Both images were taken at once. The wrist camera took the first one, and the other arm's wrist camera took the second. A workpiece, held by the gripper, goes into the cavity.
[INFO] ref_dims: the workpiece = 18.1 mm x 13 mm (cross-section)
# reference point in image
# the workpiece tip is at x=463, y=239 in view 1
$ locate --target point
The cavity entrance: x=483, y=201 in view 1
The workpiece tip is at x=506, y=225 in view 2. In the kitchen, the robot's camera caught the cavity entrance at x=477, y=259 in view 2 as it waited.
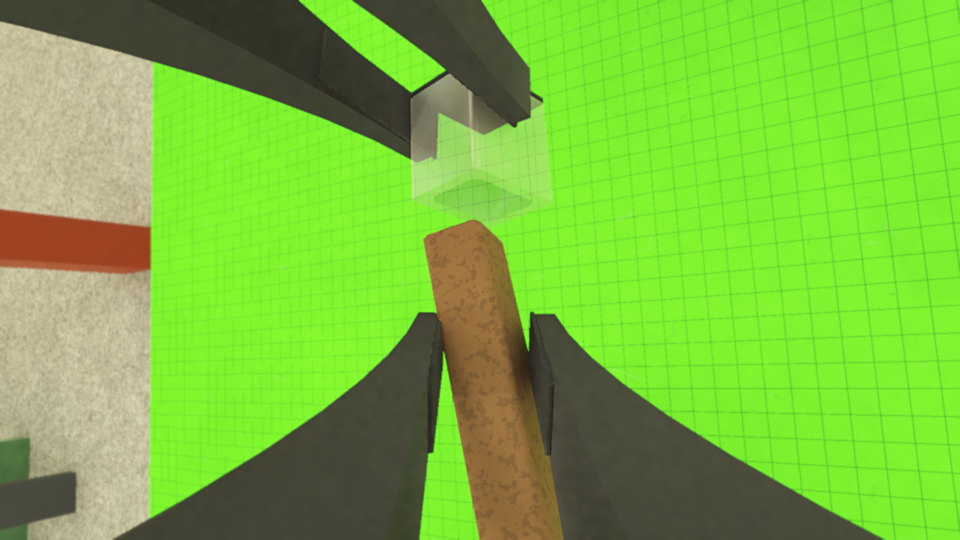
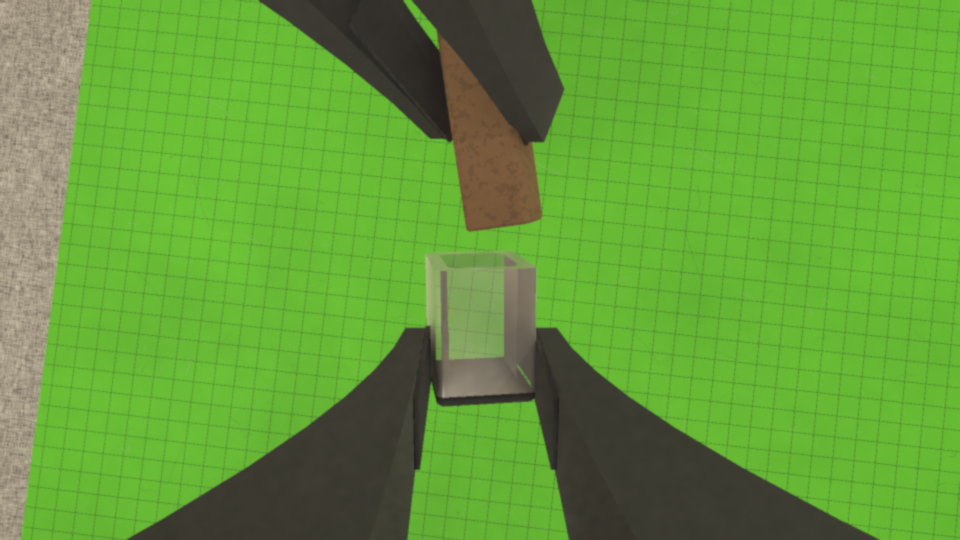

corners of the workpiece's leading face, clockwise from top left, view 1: x=422, y=236, x=475, y=218, x=501, y=242, x=453, y=258
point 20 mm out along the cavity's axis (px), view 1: x=487, y=291
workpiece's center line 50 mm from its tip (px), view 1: x=514, y=479
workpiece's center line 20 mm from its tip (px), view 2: x=492, y=126
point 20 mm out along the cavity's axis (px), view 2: x=476, y=160
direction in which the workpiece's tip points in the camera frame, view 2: [0.15, 0.99, 0.08]
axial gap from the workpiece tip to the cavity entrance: 6.9 mm
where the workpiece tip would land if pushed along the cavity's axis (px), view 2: x=506, y=259
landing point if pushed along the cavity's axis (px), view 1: x=462, y=210
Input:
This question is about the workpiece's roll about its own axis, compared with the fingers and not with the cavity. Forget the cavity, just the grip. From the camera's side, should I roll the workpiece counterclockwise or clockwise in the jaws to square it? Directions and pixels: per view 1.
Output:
clockwise
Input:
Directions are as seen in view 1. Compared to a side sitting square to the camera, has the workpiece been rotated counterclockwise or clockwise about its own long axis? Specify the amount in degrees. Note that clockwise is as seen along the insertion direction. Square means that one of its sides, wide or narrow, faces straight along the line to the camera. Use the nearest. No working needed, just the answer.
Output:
counterclockwise, 17 degrees
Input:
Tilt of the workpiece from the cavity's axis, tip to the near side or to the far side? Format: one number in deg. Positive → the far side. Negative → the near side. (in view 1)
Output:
1
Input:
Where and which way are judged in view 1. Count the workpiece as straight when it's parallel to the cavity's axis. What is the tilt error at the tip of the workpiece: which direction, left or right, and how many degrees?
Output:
Left, 9°
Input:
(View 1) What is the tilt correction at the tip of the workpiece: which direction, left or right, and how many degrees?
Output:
Right, 9°
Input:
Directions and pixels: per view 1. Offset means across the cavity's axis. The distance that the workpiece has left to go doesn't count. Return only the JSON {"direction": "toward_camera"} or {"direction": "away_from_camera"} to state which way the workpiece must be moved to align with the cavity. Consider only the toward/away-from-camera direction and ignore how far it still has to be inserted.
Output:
{"direction": "toward_camera"}
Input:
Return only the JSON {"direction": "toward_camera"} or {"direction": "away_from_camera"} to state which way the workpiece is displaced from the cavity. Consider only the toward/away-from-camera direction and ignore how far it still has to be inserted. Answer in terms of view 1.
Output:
{"direction": "away_from_camera"}
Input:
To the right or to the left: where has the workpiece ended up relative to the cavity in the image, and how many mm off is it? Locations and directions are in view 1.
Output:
To the left, 4.5 mm
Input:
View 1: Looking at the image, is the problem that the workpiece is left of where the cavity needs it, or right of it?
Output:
It's left of it.
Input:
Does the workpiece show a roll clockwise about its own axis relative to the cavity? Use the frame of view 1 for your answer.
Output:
yes
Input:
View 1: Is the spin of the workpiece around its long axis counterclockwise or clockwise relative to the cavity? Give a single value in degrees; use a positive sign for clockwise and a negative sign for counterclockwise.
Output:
23
